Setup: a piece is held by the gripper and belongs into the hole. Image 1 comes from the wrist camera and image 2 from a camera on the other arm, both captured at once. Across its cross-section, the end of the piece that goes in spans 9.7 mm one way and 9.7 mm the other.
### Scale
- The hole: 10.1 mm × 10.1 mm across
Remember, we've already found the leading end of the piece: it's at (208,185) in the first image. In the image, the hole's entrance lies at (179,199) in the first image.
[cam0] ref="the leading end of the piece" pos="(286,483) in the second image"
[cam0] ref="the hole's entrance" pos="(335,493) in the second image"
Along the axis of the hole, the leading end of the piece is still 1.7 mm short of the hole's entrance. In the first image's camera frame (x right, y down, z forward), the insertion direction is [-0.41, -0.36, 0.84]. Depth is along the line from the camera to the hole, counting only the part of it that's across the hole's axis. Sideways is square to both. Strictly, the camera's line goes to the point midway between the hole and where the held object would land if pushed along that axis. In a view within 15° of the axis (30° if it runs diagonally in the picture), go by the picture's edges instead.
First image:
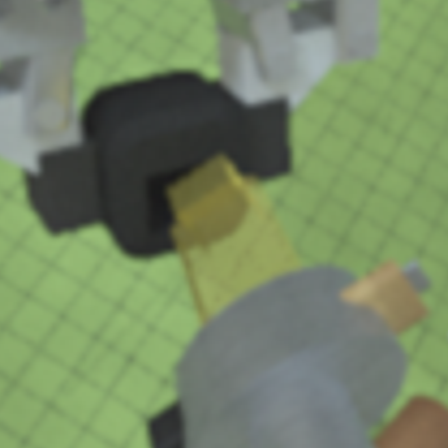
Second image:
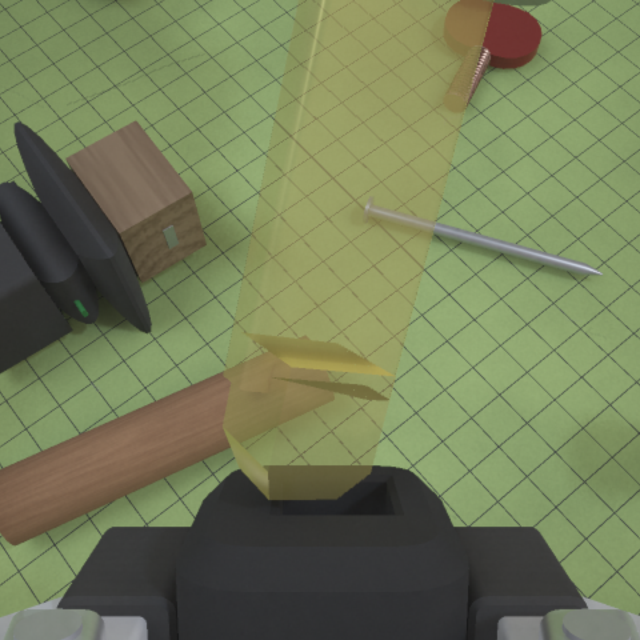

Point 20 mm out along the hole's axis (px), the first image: (231,263)
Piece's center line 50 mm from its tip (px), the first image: (281,370)
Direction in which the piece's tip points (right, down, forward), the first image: [-0.20, -0.34, 0.92]
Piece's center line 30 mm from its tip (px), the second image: (368,130)
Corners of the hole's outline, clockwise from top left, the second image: (282,476), (386,476), (396,513), (276,513)
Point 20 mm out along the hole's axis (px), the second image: (336,270)
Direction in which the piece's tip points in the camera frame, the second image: [-0.22, 0.94, 0.25]
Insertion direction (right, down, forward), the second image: [0.00, 0.98, 0.20]
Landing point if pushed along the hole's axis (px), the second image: (287,501)
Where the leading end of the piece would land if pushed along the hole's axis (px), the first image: (204,181)
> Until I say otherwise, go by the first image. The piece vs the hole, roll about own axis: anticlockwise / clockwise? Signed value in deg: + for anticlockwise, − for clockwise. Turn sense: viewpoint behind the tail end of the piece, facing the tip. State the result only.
29.3
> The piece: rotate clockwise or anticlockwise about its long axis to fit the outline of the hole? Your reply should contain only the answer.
Clockwise
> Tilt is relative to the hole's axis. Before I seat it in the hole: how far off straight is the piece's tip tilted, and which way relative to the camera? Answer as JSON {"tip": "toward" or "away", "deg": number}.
{"tip": "away", "deg": 9.9}
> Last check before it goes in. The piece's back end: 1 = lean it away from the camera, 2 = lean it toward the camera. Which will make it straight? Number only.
1
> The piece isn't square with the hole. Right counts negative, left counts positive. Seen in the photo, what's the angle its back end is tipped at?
9.1°
